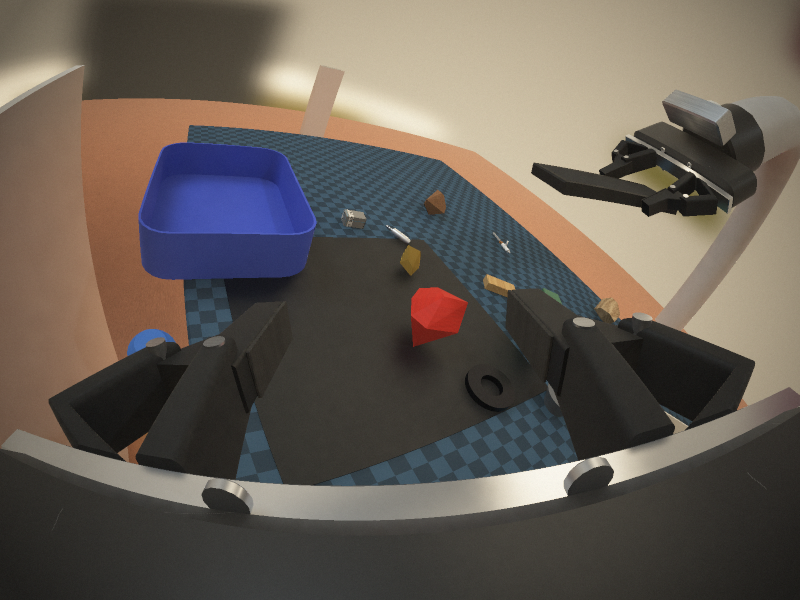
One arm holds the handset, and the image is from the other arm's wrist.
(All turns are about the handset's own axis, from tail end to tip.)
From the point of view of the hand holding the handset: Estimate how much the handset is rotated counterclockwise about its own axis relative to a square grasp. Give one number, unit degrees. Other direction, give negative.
-5

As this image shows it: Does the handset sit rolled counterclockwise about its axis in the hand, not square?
yes

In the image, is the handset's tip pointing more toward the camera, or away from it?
toward
